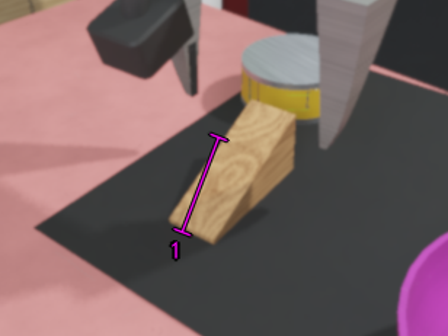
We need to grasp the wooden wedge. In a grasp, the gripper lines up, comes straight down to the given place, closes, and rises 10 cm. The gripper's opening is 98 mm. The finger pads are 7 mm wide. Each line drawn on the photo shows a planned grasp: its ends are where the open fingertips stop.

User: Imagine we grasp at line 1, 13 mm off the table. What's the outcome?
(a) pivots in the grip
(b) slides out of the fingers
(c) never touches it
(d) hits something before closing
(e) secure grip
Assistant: b
